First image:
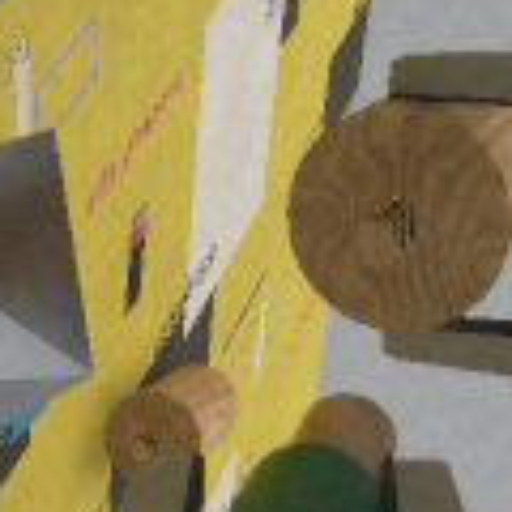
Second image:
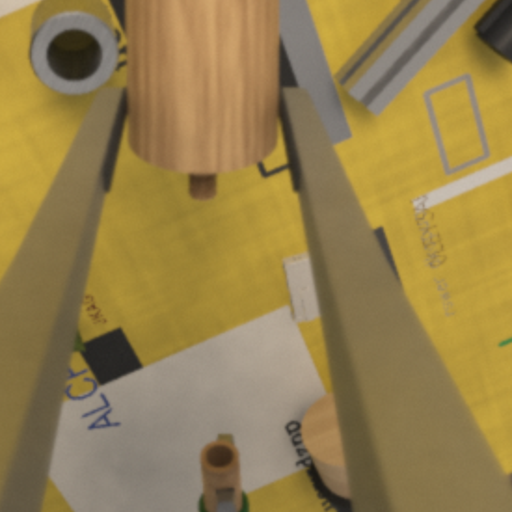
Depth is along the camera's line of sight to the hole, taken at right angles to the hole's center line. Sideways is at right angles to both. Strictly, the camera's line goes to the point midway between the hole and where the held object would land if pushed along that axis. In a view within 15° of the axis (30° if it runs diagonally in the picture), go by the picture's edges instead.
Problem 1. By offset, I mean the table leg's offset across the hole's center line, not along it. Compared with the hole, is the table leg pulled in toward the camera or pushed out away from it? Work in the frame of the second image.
Pushed out
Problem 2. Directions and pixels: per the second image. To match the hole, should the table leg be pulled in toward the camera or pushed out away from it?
Pulled in
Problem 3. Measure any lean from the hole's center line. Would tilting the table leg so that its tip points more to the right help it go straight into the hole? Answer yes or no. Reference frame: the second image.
yes
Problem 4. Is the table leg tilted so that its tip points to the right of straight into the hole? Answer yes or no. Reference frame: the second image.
no
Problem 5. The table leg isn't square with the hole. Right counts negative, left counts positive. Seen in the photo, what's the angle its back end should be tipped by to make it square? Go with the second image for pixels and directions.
4°
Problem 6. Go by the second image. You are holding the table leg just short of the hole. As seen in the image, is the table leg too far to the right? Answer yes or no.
Yes
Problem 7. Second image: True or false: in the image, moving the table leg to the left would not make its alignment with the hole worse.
True
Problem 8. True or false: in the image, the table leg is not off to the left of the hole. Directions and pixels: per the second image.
True
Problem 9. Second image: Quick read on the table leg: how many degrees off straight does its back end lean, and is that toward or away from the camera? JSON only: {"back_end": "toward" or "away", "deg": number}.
{"back_end": "toward", "deg": 2}
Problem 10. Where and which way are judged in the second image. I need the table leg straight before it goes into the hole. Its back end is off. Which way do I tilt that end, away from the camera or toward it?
Away from the camera.
